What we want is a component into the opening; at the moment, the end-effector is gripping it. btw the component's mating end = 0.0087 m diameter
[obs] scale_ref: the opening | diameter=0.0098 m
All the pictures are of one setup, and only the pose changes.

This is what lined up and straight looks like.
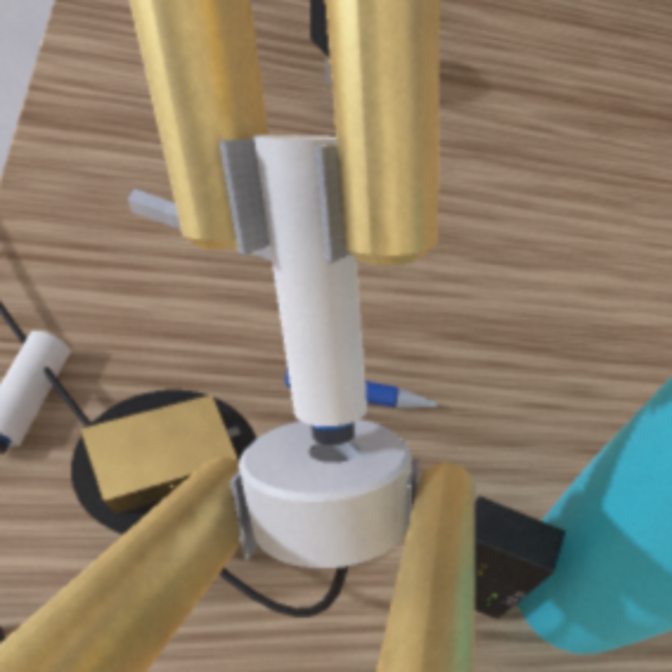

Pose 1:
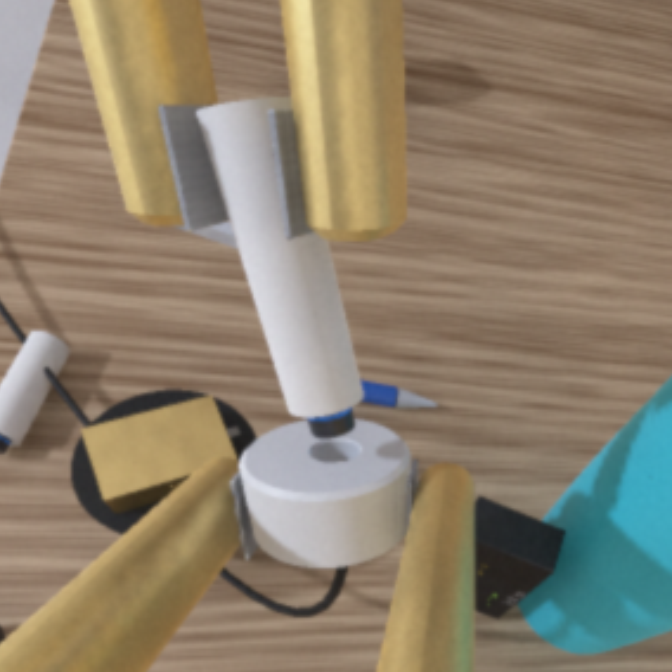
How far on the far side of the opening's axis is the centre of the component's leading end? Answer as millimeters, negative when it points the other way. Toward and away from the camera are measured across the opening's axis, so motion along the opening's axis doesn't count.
-6.1
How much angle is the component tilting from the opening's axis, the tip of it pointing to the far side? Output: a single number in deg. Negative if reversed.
-4.2
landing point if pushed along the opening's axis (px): [337, 464]

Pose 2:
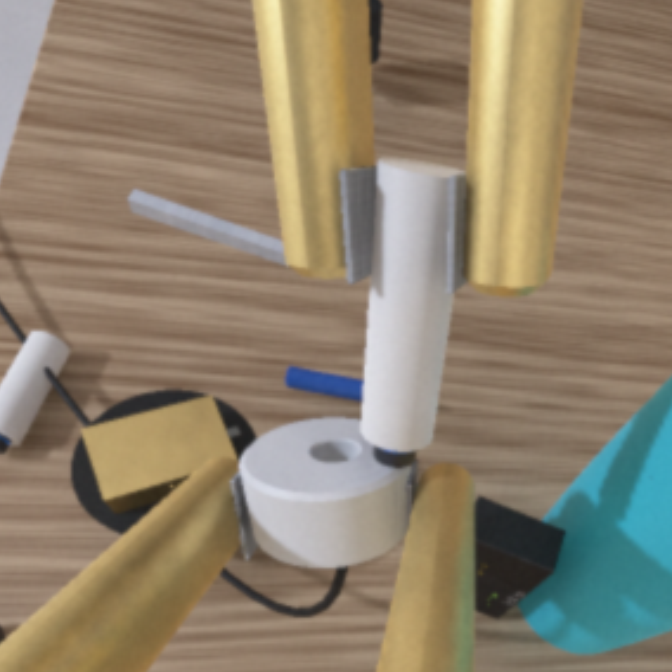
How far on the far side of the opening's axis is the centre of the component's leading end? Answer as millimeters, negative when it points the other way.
-5.5
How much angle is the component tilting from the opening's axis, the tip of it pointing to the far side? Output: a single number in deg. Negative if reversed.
3.6
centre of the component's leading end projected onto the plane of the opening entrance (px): [394, 459]
